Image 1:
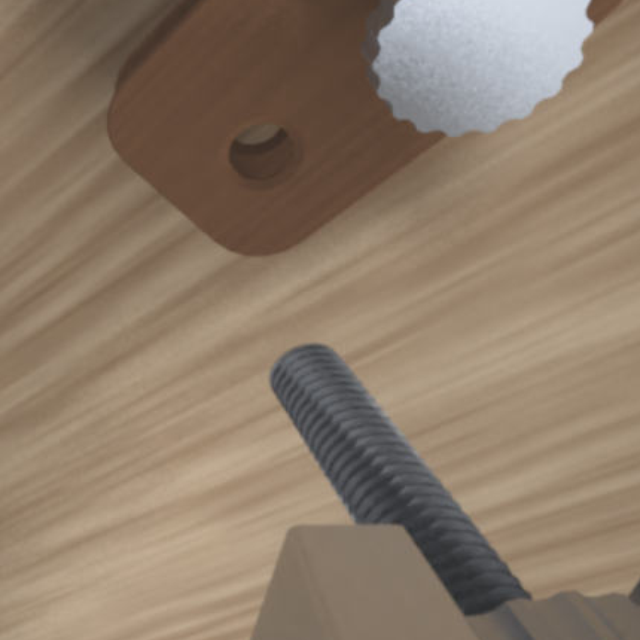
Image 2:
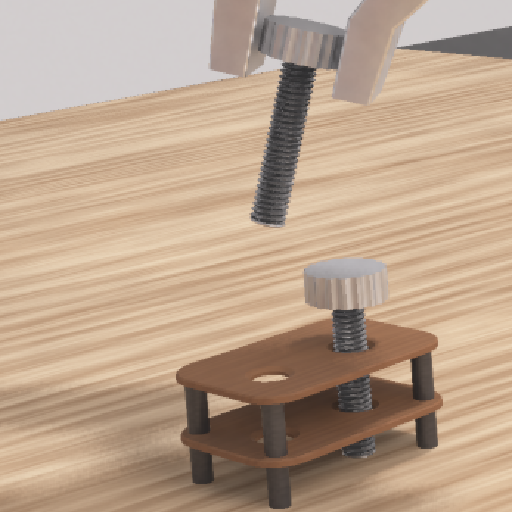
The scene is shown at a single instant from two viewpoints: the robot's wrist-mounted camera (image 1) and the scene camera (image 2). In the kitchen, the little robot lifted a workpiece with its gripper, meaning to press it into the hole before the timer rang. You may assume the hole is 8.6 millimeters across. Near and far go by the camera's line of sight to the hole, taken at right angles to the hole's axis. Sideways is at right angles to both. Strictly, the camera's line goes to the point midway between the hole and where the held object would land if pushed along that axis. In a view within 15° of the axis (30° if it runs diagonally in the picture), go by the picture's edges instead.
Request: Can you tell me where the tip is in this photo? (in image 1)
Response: (303, 371)
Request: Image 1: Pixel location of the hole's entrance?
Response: (261, 154)
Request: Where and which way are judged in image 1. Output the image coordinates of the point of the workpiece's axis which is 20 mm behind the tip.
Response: (398, 505)
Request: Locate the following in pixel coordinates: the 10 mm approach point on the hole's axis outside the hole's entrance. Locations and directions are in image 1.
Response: (266, 182)
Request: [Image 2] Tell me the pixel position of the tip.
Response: (267, 222)
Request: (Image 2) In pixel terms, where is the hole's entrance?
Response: (269, 373)
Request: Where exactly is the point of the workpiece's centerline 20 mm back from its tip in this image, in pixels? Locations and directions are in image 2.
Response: (285, 133)
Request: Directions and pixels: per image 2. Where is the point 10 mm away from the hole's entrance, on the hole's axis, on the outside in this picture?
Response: (266, 329)
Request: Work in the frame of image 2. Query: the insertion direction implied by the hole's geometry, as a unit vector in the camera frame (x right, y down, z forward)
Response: [0.08, 0.99, 0.09]
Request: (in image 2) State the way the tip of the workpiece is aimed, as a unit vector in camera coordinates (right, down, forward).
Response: [-0.19, 0.97, 0.12]
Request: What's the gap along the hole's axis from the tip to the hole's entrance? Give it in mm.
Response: 36.6 mm
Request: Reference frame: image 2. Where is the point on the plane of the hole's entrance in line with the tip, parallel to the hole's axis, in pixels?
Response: (280, 388)
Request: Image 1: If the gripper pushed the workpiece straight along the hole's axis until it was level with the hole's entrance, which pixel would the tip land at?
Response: (274, 224)
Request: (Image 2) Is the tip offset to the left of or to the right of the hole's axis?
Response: right
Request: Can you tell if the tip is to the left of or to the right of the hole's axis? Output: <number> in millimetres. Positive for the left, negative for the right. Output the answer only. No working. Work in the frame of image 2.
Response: -2.1
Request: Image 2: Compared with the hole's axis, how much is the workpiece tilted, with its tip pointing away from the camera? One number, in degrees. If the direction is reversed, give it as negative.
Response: 1
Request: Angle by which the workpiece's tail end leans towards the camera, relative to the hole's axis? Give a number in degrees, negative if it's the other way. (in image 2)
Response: 1
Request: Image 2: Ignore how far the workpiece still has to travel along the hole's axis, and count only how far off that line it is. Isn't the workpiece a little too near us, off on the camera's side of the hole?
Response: Yes
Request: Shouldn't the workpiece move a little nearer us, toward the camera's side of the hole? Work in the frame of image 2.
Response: No
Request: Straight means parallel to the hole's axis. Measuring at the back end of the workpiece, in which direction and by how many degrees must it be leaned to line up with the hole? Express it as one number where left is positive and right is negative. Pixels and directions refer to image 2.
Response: +16°
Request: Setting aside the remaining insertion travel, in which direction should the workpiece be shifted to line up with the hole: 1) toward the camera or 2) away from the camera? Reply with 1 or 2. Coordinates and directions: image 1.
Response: 1
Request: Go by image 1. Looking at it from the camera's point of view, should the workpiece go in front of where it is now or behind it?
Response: front
